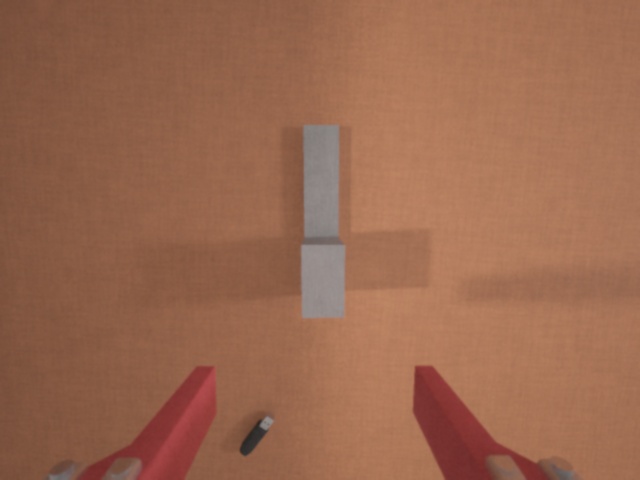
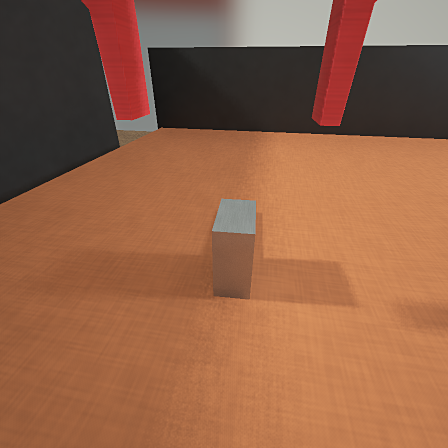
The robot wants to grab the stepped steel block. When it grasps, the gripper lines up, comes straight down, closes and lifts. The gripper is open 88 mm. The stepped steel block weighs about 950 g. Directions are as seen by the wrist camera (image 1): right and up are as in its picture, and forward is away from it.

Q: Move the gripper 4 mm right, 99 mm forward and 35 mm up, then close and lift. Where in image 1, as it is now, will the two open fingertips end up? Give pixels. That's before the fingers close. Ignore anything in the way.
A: [266, 280] and [377, 280]

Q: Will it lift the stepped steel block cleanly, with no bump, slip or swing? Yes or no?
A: Yes
